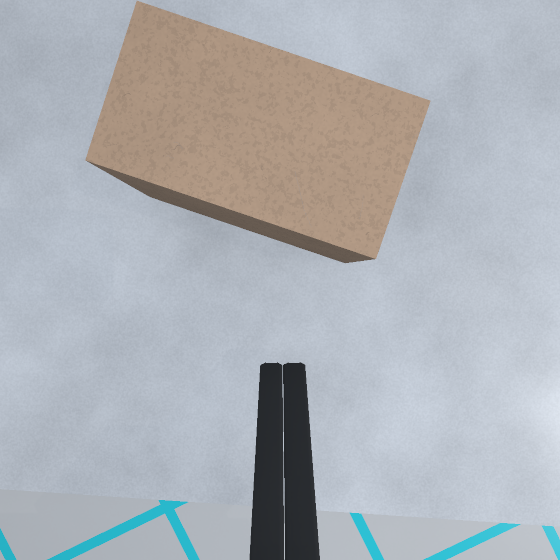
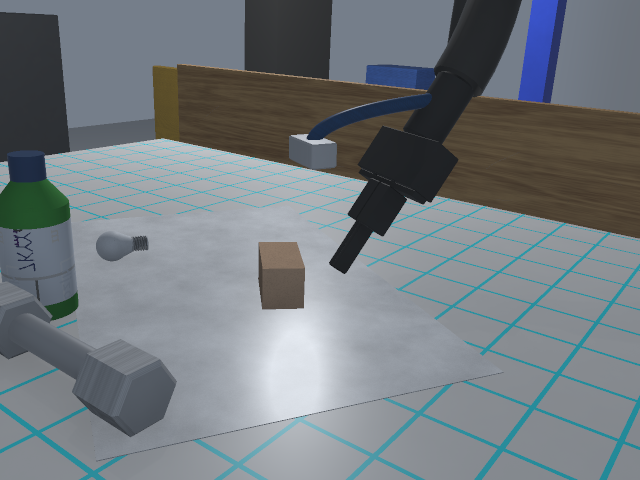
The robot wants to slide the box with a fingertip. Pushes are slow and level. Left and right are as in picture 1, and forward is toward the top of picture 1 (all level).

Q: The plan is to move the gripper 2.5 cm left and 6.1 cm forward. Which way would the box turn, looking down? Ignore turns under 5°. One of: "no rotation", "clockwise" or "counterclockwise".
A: clockwise

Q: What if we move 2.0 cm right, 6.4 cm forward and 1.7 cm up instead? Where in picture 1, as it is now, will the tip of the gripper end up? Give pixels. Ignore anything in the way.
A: [359, 153]
